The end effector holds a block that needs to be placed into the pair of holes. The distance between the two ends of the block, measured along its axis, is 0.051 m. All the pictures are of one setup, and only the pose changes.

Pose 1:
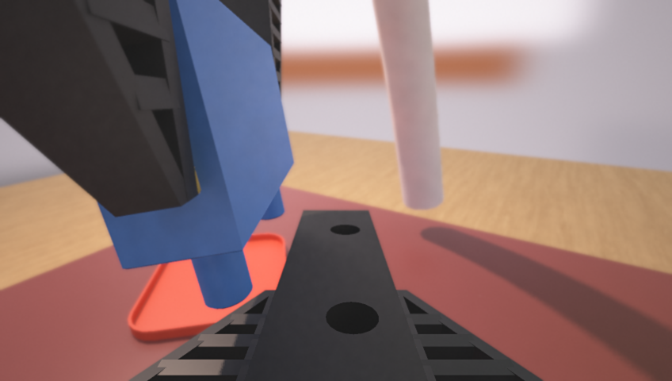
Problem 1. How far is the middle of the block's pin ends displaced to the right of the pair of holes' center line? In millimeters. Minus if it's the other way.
-22.3

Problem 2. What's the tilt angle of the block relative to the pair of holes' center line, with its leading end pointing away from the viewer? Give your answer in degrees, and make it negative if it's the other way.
+1.6

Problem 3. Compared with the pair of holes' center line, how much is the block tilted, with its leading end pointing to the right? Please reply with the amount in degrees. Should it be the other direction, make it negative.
+9.7

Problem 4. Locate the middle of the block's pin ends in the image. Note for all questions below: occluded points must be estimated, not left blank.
(256, 245)

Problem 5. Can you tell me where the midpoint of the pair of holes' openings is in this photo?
(347, 261)

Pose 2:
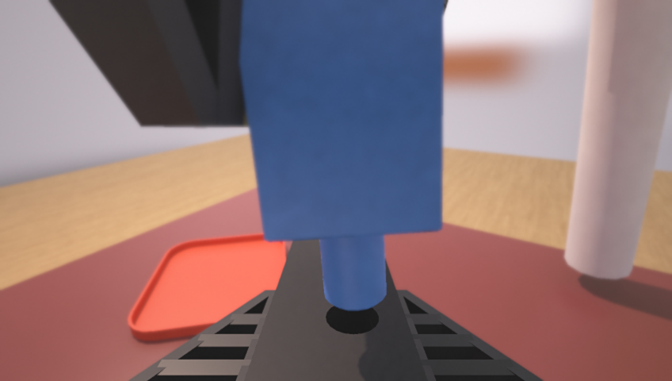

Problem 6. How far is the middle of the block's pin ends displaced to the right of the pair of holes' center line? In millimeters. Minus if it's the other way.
+0.6

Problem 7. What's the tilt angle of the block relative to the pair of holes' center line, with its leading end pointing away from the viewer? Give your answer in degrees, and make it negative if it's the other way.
+1.2

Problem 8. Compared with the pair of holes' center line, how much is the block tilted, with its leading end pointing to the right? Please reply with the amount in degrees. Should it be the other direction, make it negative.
+4.2

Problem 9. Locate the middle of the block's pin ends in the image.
(350, 236)

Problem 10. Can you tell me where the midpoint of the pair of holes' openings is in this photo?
(347, 261)

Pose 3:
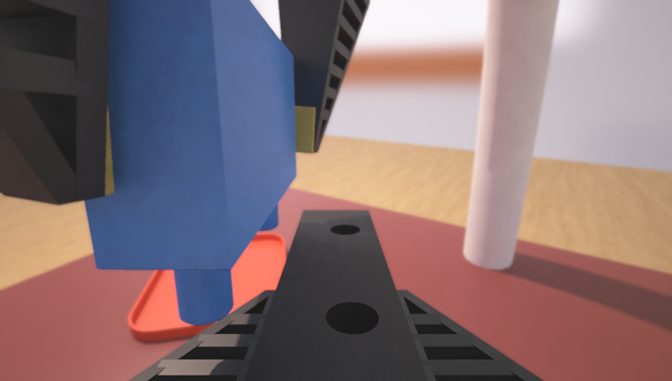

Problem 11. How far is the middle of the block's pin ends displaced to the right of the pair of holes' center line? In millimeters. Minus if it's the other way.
-24.7

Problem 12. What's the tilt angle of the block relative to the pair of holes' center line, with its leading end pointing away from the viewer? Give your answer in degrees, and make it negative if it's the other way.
0.0

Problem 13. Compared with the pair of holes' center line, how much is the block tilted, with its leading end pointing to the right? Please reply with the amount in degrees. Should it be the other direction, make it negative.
0.0

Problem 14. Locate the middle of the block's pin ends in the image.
(243, 257)

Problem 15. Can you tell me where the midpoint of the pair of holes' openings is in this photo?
(347, 261)

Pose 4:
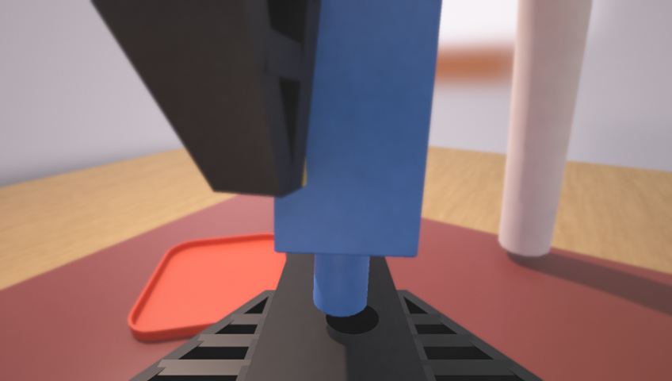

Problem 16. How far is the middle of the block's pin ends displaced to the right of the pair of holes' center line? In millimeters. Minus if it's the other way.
-2.2

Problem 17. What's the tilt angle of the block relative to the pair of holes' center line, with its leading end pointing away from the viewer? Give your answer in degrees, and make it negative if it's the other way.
-0.7

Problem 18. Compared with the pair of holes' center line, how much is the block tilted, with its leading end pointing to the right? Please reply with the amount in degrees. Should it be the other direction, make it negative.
-2.2

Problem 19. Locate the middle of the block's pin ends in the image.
(338, 250)

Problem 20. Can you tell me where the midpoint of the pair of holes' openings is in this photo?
(347, 261)

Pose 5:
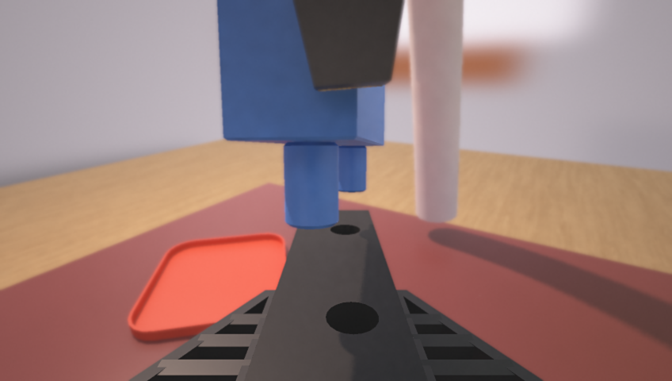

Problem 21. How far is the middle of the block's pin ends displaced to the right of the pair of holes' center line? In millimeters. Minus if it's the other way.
-2.5

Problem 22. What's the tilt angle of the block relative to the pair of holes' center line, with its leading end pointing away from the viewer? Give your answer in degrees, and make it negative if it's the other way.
-6.0

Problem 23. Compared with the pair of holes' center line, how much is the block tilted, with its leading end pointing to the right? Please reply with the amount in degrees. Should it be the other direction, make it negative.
+0.4

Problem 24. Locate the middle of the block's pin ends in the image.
(337, 202)

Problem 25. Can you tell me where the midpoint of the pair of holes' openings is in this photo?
(347, 261)

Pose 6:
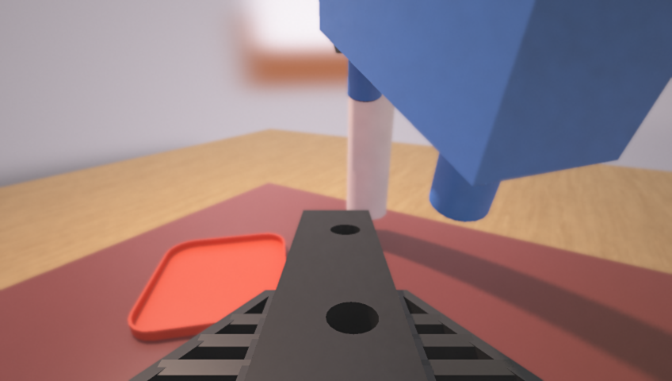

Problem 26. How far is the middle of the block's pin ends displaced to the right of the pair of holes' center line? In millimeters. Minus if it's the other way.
+10.7

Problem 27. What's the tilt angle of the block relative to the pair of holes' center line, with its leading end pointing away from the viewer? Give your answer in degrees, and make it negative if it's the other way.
+25.3

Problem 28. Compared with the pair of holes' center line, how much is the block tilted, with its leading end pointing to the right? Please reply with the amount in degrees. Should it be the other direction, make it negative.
-3.0

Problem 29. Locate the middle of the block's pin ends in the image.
(399, 136)

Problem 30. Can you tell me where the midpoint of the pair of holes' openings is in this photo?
(347, 261)

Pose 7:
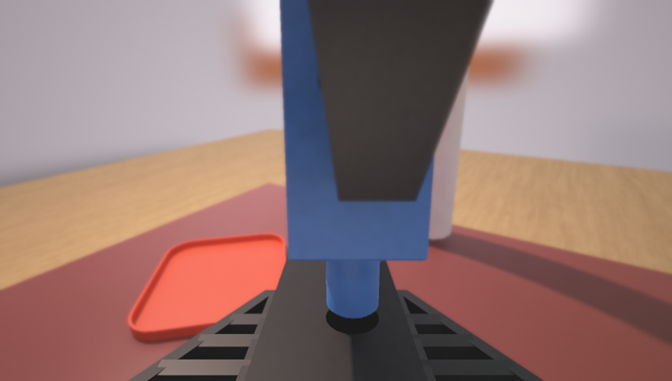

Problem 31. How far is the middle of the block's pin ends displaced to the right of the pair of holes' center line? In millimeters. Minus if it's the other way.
0.0

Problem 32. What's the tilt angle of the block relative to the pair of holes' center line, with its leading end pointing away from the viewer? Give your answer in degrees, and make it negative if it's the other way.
0.0

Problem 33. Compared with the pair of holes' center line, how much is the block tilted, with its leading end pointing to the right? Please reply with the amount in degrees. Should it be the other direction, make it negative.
0.0

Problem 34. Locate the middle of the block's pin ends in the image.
(347, 252)

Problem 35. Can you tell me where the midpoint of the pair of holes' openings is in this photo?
(347, 261)

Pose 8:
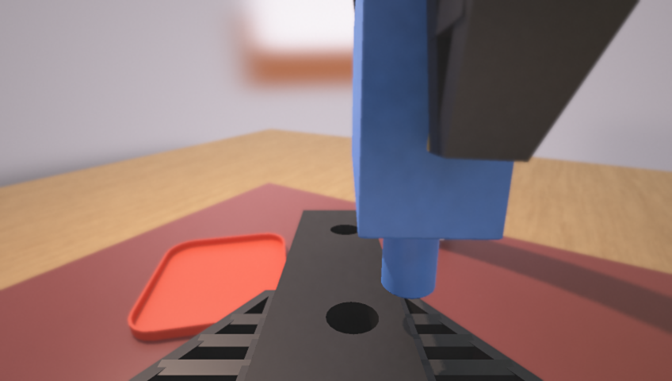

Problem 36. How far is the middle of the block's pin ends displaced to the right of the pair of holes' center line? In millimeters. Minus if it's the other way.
+10.0

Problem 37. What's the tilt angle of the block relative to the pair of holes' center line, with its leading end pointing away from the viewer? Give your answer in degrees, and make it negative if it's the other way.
+2.4

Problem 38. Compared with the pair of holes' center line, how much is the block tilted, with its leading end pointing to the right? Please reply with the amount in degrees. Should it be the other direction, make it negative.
-0.3

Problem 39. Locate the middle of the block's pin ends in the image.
(390, 234)

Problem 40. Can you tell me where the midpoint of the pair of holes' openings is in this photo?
(347, 261)
